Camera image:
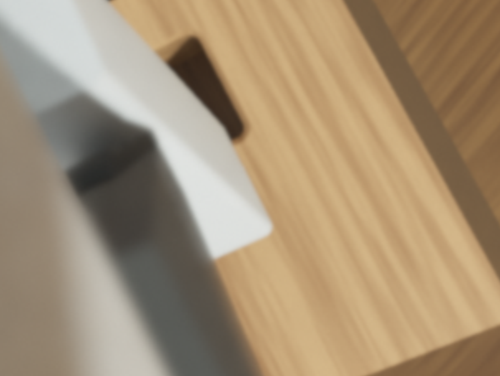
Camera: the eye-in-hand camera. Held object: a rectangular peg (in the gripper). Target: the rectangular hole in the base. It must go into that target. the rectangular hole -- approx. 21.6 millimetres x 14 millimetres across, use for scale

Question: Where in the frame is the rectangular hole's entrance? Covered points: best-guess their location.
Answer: (186, 97)
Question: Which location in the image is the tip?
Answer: (210, 191)
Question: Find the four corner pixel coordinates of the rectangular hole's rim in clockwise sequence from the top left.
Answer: (127, 63), (194, 30), (248, 133), (178, 165)
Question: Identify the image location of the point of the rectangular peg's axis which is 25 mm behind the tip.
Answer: (174, 160)
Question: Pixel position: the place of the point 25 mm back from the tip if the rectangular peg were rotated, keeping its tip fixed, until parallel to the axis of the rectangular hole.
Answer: (194, 197)
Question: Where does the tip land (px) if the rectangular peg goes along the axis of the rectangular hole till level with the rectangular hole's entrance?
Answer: (224, 186)
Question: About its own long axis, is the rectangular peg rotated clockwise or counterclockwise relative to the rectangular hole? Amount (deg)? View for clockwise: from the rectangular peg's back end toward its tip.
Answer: 0°
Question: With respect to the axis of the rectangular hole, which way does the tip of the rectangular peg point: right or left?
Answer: right
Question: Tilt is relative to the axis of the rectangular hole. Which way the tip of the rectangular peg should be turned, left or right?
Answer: It should be turned to the left.
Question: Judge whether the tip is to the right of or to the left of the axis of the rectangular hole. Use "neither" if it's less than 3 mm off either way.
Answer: right
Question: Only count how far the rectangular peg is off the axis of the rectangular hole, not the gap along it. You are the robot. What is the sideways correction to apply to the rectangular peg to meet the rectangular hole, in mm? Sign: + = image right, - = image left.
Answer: -6.4 mm
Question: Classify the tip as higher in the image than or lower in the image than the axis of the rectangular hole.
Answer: lower
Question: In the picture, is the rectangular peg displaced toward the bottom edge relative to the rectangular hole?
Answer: Yes
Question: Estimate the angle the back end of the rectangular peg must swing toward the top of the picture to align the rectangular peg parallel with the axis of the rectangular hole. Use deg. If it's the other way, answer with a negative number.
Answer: -13
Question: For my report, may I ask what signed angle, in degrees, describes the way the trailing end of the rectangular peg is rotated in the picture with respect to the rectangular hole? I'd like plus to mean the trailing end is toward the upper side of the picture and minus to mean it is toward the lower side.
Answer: +13°
